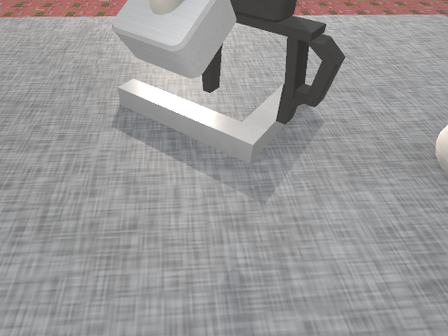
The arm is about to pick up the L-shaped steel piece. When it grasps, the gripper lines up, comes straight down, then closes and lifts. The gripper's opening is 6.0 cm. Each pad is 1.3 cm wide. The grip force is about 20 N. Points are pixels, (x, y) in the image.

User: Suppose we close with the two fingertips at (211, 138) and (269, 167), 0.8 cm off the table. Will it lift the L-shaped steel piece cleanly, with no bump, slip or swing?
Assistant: No.
